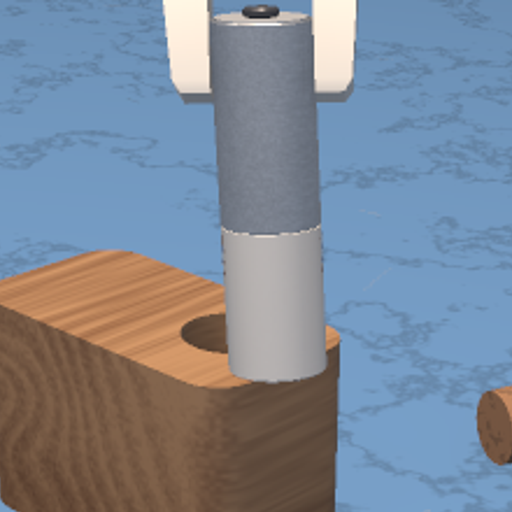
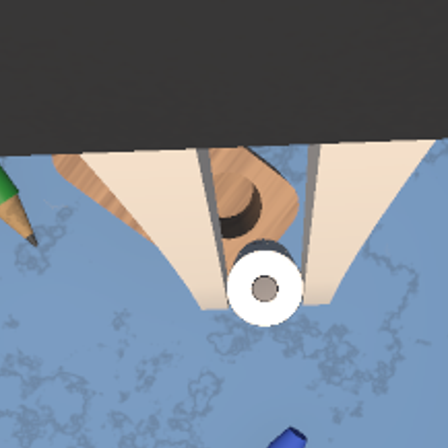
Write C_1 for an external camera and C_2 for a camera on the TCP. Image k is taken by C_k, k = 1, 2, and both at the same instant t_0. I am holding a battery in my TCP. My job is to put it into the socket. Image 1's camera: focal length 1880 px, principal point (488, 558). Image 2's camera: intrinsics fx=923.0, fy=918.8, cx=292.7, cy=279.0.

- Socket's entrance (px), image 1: (231, 333)
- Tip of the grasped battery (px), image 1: (278, 369)
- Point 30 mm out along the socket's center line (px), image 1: (231, 142)
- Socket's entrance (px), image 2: (228, 205)
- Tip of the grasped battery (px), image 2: (264, 268)
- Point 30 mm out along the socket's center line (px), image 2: (233, 225)
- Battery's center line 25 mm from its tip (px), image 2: (264, 277)
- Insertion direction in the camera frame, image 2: [-0.10, -0.21, 0.97]
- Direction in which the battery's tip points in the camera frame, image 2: [-0.03, -0.08, 1.00]
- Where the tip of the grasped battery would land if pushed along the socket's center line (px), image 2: (263, 267)
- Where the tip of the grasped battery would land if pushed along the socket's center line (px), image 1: (277, 376)

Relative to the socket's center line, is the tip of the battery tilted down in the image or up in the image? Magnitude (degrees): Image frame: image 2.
8 degrees down

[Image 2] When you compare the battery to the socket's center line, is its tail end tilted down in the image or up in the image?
Up

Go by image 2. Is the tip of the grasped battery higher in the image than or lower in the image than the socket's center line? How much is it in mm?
15.0 mm lower

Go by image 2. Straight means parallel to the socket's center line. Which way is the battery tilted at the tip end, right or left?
Right

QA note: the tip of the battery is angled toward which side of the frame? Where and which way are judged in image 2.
Right

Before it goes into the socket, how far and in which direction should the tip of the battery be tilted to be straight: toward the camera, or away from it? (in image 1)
8° away from the camera

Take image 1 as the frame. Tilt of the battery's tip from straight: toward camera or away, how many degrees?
Toward, 8°
